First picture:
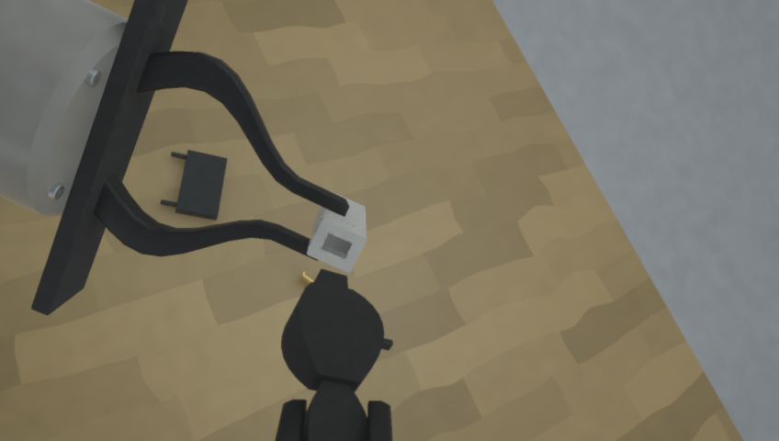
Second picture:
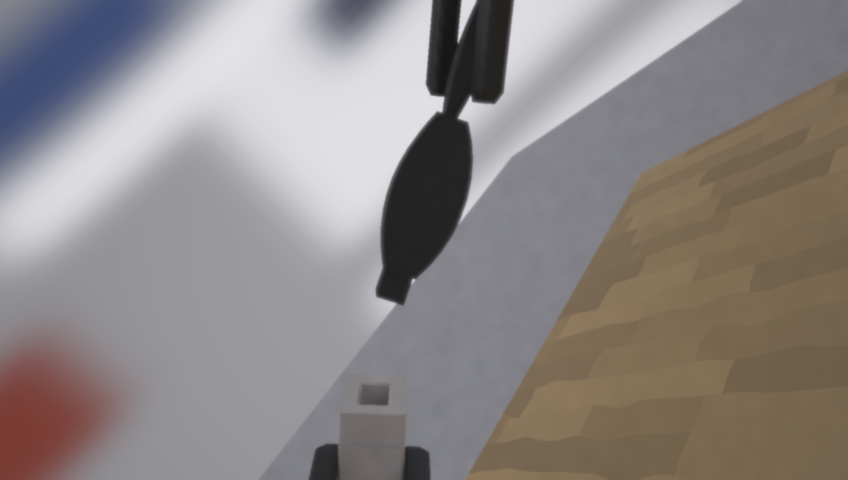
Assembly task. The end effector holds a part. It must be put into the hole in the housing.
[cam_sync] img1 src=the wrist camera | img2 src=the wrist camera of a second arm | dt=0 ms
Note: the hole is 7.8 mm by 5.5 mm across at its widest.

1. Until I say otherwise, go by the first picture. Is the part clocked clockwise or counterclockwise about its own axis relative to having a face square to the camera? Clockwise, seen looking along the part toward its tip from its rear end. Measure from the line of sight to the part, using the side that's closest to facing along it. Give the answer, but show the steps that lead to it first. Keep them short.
Across its tip, its midline runs from (316, 274) to (343, 282)
Square to the camera, that would run from (315, 279) to (344, 277)
So it's rolled about 24° clockwise
Answer: Clockwise

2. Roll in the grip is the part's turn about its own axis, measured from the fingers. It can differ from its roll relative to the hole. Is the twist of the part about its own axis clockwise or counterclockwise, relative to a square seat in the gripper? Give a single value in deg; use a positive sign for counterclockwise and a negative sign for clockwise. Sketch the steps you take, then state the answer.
Across its tip, its midline runs from (316, 274) to (343, 282)
Square in the fingers, that would run from (315, 279) to (344, 278)
So it's rolled about 23° clockwise
Answer: -23

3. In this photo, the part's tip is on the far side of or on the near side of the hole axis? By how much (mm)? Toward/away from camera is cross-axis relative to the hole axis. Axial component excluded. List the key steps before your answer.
The first picture: tip at (330, 278), hole at (336, 246)
The second picture: tip at (388, 298), hole at (374, 393)
Let g be the gap along the axis, d the offset away from the first picture's camera, and s the offset to the right in the first picture
s ≈ -0.7 mm
In the first picture it looks 8.6 mm out along the axis: 0.35 g + 0.94 d + 0.01 s = 8.6
In the second picture it looks 16.9 mm out along the axis: 0.87 g + 0.14 d + 0.47 s = 16.9
Solving: g = 19.5 mm, d = 1.9 mm
Answer: Far side, 1.9 mm

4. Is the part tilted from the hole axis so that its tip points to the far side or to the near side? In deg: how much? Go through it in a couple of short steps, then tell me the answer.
If it were straight, the part would be seen about 24° from end-on
It's seen about 44° from end-on
Its rear end leans 44 - 24 = 20° to the far side, so its tip points to the near side
Answer: Near side, 20 degrees

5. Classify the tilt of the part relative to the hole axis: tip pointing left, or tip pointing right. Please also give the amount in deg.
Left, 6 degrees

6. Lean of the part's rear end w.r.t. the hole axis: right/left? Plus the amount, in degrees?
Right, 6 degrees
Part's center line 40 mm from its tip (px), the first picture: (335, 409)
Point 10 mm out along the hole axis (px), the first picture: (335, 258)
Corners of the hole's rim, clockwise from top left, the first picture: (328, 233), (352, 244), (344, 259), (320, 249)
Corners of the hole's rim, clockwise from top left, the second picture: (361, 382), (389, 383), (388, 404), (358, 403)
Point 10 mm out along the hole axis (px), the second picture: (375, 345)
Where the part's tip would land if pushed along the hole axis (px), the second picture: (385, 393)
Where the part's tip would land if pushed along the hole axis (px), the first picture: (333, 252)

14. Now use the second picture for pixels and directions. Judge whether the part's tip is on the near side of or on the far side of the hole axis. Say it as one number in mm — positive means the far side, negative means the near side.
-0.1

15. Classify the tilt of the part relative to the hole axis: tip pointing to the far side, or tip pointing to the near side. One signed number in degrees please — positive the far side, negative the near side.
-12
